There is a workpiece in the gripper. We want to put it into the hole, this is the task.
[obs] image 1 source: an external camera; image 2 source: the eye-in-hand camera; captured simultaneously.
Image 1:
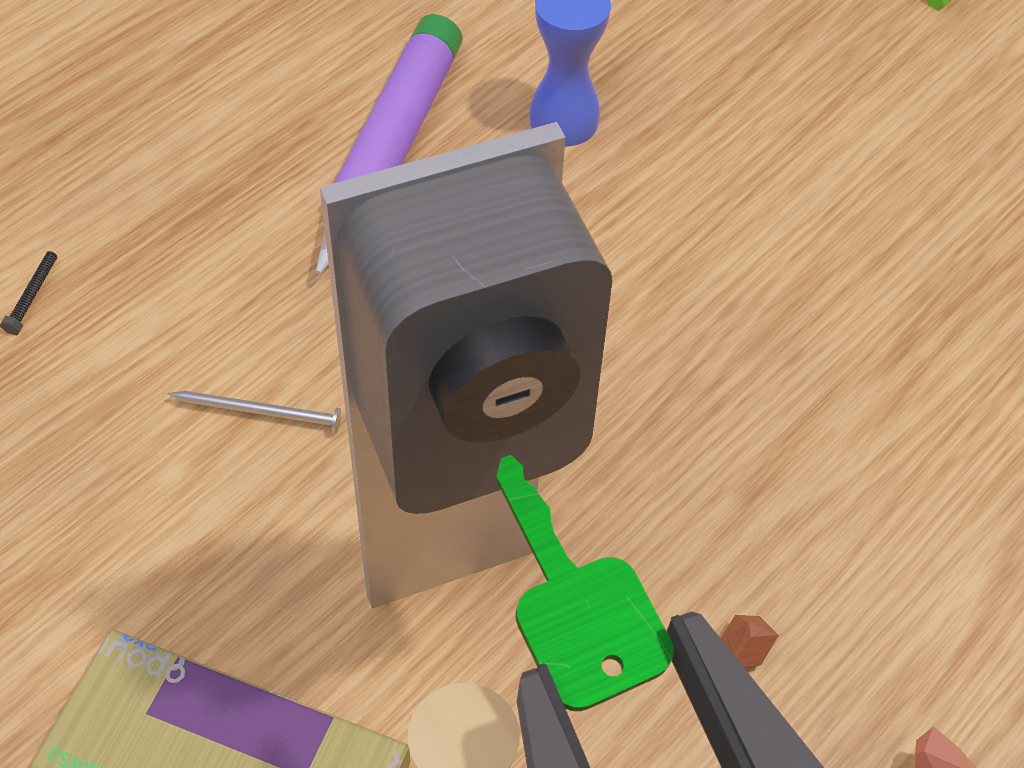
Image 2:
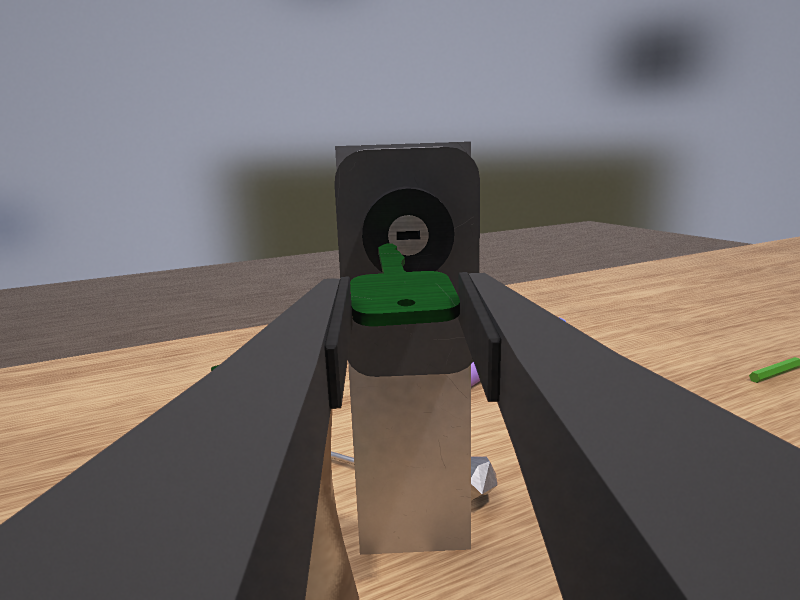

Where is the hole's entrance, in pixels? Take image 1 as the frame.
(512, 397)

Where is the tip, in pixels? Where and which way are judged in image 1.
(505, 458)

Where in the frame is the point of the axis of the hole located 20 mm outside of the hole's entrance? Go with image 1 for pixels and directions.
(551, 479)

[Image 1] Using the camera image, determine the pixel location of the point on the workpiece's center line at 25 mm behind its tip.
(562, 571)

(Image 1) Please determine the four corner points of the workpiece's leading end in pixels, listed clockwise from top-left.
(501, 458), (510, 454), (509, 459), (500, 462)

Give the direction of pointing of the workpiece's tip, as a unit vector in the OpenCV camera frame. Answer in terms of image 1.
[-0.43, -0.82, 0.38]

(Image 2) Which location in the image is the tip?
(389, 246)

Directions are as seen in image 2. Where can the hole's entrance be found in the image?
(408, 235)

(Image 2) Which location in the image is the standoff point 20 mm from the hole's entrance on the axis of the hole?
(411, 246)

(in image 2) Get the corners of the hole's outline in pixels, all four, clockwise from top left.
(396, 231), (420, 230), (420, 239), (396, 240)

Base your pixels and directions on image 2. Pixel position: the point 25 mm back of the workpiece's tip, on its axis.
(397, 276)

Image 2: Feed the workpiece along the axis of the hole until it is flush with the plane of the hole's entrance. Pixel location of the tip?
(388, 240)

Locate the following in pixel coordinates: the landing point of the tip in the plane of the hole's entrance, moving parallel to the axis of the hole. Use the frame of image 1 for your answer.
(483, 410)

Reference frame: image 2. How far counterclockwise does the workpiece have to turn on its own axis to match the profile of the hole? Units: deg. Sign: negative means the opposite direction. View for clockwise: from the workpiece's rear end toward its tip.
0

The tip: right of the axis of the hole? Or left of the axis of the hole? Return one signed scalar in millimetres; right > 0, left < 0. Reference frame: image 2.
-6.2

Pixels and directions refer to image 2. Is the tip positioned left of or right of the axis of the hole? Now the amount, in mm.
6.2 mm left

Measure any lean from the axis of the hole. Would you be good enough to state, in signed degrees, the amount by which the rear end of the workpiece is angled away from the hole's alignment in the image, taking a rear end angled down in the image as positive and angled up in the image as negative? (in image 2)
+8°

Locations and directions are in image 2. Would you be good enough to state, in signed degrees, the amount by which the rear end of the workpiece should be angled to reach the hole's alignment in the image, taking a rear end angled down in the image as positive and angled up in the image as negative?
-8°

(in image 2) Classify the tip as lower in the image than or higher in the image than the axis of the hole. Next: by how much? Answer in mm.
1.5 mm lower

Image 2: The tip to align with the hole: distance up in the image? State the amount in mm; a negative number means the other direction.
1.5

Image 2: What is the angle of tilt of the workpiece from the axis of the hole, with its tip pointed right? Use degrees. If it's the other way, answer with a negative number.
-4

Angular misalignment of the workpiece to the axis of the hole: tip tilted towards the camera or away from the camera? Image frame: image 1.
Towards

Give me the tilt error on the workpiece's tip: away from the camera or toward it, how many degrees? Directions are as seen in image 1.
Toward the camera, 9°
